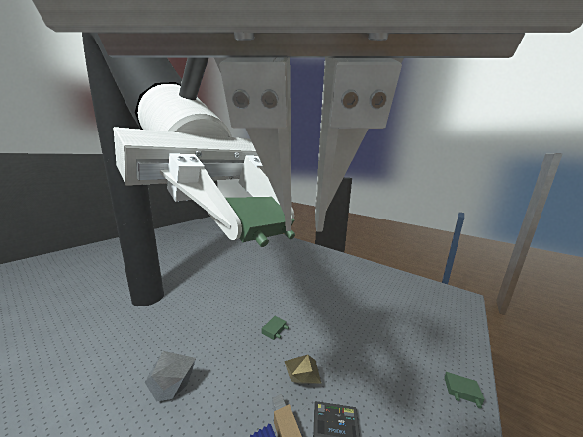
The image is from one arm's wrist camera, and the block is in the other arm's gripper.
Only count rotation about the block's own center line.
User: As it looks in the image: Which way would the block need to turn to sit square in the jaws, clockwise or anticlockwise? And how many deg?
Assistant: 7° anticlockwise

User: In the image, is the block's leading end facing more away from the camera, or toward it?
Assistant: toward
